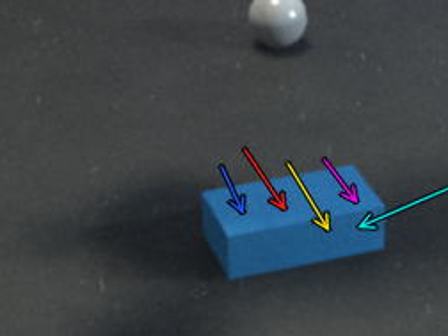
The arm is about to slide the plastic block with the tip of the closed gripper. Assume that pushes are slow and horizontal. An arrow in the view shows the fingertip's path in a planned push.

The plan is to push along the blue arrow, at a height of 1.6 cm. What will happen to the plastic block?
It slides, and turns counterclockwise by about 20° (seen from above).

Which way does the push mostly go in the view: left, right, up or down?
down

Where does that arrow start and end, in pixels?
From (221, 166) to (242, 211)
